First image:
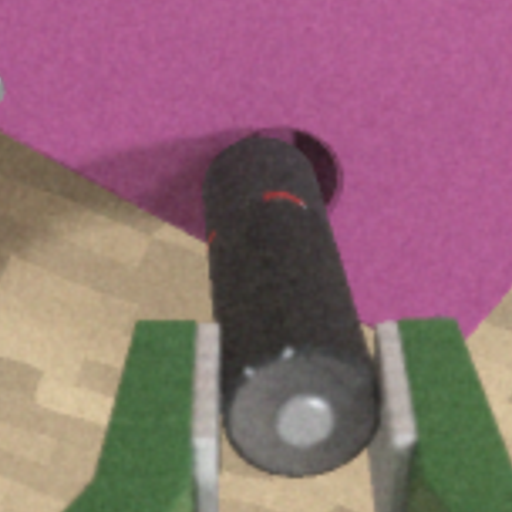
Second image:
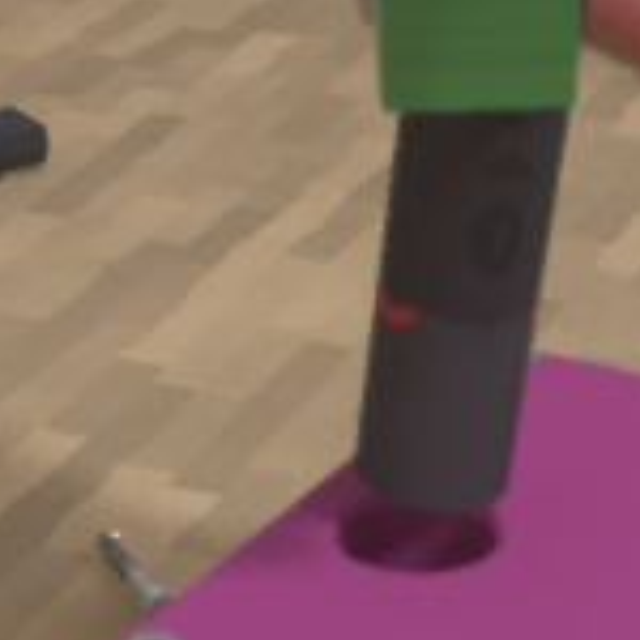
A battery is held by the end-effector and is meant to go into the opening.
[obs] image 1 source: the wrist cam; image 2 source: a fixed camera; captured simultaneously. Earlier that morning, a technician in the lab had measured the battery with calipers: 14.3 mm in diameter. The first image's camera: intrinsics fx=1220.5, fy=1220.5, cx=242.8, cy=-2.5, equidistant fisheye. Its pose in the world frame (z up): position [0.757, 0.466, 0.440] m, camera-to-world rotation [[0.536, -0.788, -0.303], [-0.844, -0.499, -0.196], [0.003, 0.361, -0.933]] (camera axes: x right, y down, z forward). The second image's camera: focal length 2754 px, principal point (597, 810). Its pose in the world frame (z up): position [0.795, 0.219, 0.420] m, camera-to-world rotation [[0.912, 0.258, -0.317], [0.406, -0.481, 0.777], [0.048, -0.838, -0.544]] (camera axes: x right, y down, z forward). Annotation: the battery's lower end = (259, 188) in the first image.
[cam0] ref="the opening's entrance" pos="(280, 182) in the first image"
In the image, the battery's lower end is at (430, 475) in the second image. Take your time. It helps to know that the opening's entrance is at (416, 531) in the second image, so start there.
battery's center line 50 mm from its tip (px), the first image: (303, 416)
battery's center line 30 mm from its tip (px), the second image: (476, 168)
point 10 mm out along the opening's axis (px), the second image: (417, 431)
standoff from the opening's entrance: 4.2 mm
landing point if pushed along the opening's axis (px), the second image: (430, 517)
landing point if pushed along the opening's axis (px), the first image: (258, 172)

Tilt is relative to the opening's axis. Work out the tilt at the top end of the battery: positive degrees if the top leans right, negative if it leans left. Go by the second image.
+7°

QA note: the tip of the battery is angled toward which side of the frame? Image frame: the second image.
Left

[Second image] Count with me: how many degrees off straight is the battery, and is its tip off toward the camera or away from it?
3 degrees, away from the camera.

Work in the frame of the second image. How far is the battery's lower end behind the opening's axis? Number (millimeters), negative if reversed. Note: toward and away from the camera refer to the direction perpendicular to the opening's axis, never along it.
2.9

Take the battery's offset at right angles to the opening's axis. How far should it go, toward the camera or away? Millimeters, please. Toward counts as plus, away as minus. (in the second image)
+2.9 mm

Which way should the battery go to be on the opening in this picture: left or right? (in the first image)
right

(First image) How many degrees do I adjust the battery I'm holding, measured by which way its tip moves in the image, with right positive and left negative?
4°

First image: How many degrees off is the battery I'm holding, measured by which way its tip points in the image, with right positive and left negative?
-4°
